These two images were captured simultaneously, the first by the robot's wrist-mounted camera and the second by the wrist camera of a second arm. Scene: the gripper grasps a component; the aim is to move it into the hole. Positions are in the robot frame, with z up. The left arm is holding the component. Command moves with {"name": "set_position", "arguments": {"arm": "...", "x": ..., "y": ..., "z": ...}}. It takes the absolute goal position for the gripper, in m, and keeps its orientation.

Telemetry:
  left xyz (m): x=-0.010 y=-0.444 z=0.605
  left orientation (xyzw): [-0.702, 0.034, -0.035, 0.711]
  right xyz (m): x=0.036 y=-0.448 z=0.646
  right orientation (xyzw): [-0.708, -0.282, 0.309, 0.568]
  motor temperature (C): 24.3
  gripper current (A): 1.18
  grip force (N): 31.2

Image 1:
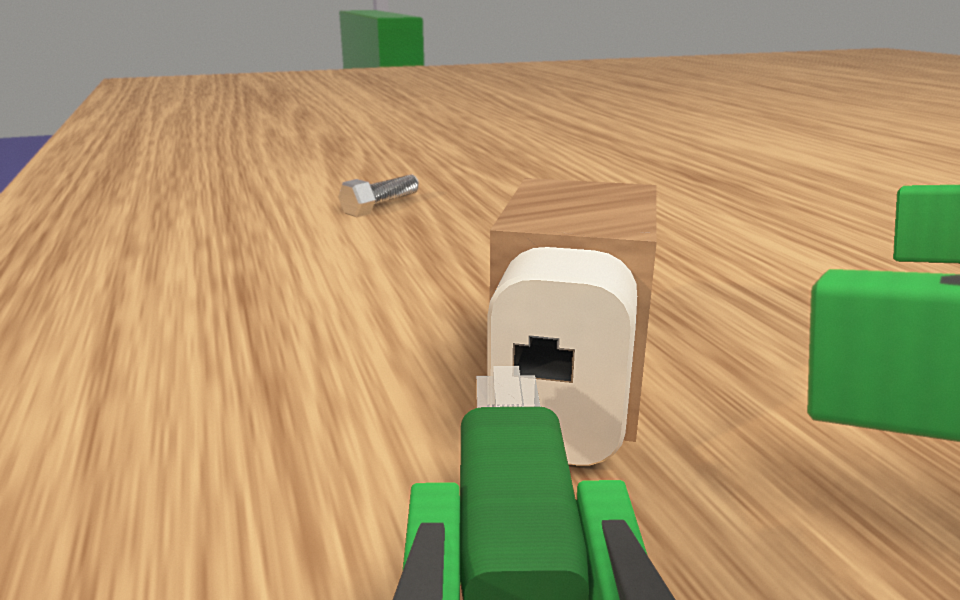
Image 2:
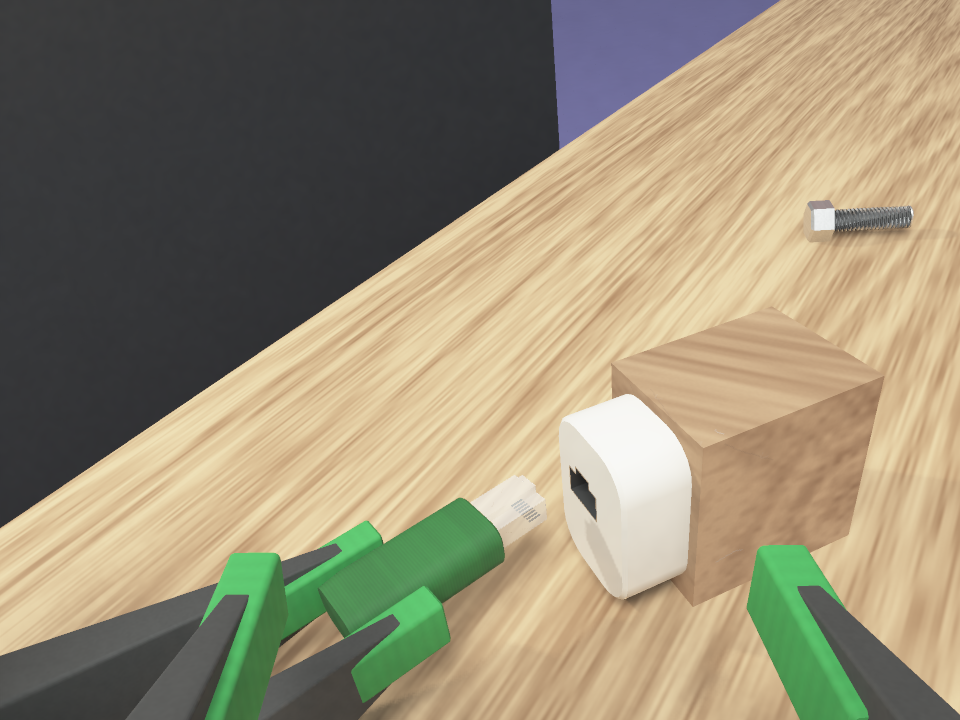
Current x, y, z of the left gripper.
x=-0.010 y=-0.444 z=0.605
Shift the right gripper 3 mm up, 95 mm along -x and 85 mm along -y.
{"name": "set_position", "arguments": {"arm": "right", "x": -0.059, "y": -0.533, "z": 0.649}}
